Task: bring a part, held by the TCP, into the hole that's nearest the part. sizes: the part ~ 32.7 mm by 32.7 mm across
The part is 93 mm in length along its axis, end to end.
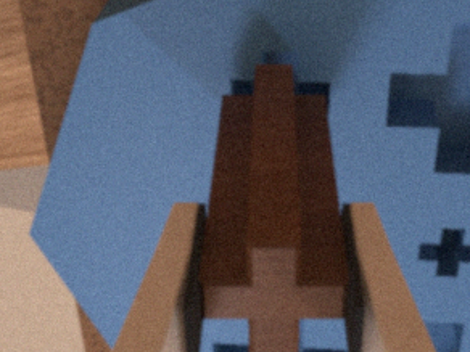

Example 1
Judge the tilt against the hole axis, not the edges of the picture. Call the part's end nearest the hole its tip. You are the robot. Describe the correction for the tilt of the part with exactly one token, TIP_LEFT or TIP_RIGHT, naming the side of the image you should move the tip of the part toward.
TIP_RIGHT
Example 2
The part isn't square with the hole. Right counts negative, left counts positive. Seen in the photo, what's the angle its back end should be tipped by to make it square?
3.7°
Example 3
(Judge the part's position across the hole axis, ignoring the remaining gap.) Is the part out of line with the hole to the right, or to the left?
left
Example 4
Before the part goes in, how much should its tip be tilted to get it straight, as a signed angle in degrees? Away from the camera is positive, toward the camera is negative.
-2.3°
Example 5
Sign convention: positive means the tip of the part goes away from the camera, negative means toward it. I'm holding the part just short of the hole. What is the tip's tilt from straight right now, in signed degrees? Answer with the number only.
2.3
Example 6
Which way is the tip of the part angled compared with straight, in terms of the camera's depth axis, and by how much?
Away from the camera, 2.3°
